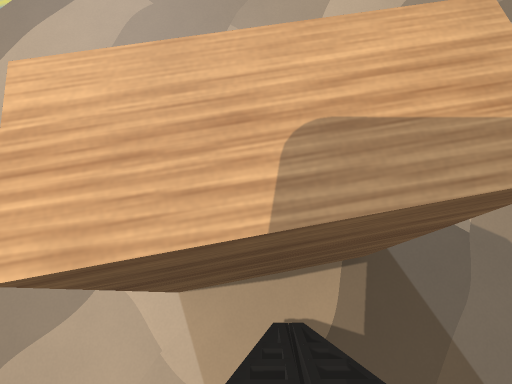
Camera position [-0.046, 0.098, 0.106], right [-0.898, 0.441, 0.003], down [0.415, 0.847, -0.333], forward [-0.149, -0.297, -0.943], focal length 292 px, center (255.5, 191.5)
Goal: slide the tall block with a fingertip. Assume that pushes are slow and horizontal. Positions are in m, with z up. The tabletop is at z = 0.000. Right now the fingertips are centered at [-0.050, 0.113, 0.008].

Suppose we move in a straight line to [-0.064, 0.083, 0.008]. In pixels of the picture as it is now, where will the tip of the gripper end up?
[282, 228]

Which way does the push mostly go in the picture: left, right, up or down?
up

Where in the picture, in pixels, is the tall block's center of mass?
[270, 205]

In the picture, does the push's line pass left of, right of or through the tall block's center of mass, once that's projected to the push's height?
Right of it

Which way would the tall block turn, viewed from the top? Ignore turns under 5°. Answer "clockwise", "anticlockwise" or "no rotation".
anticlockwise

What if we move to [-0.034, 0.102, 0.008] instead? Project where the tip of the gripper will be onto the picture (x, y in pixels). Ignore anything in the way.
[224, 324]
